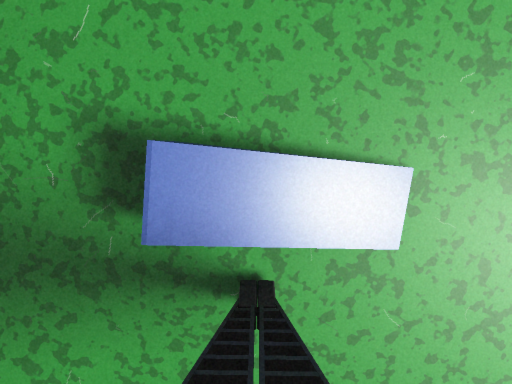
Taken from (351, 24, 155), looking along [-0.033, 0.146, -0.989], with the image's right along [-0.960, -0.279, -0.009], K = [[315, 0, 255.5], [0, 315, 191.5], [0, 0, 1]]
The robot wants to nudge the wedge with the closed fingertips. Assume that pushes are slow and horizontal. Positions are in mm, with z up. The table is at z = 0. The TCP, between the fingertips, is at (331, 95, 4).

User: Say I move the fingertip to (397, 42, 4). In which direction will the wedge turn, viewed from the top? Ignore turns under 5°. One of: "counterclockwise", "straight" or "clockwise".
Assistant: clockwise

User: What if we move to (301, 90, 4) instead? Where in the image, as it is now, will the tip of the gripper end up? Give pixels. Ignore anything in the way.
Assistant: (317, 297)
